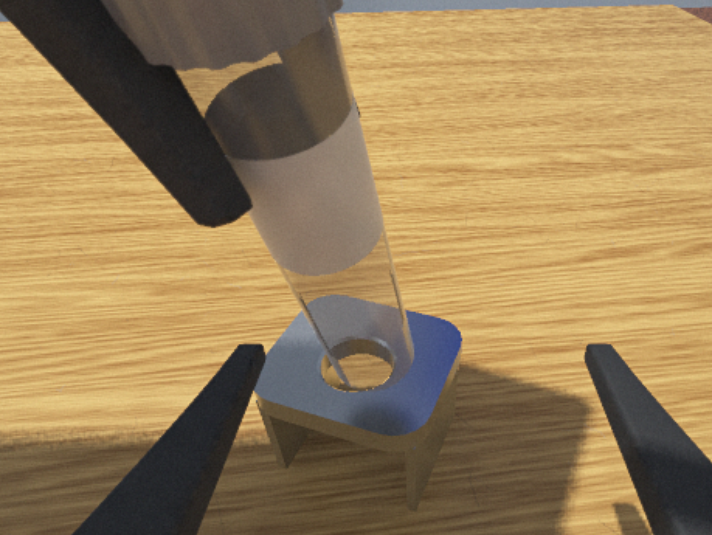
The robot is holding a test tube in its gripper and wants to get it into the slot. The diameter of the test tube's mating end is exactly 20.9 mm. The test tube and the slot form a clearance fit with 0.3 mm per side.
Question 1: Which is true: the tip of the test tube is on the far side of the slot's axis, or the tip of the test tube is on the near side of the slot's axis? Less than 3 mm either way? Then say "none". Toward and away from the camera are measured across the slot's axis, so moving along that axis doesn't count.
Near side

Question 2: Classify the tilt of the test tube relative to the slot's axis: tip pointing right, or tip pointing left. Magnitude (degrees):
Right, 8°

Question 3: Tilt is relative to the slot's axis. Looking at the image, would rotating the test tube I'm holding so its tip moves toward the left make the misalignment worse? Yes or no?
No

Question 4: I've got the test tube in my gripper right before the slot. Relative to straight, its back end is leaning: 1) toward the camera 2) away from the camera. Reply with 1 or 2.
1

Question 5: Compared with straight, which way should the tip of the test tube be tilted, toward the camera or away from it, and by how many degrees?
Toward the camera, 14°

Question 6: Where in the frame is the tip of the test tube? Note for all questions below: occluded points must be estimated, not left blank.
[374, 356]

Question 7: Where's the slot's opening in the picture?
[357, 362]

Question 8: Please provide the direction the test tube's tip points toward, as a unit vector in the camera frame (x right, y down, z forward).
[0.10, 0.48, 0.87]

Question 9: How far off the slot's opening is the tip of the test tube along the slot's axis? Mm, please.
14.6 mm

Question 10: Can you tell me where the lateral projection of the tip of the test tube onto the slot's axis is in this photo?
[352, 325]

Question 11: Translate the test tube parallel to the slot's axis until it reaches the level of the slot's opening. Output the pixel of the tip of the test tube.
[377, 393]
